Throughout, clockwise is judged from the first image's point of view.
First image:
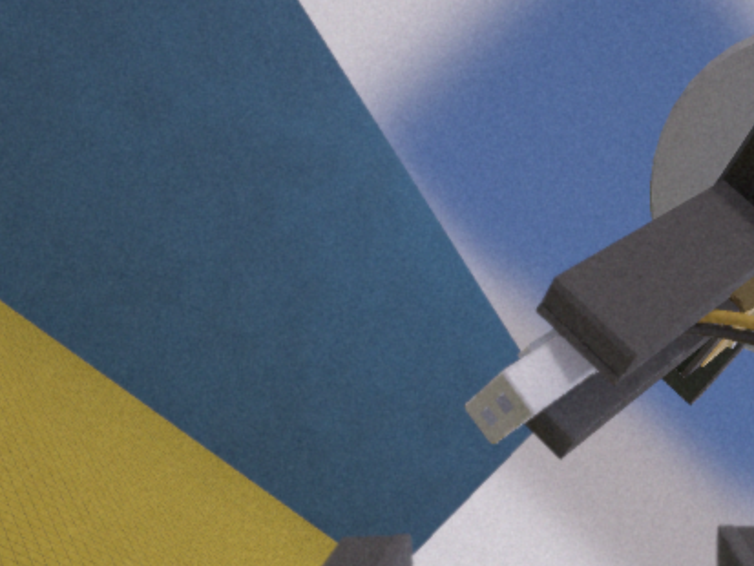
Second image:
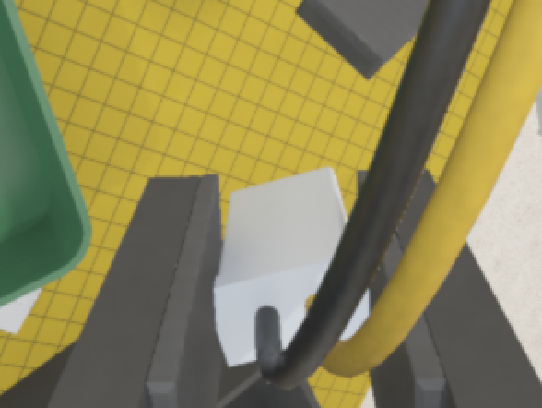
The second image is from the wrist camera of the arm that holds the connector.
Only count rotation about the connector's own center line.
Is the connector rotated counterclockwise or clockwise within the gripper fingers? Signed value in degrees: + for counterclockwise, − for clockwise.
-14
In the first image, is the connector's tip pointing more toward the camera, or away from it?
Toward
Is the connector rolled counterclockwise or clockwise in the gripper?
Clockwise
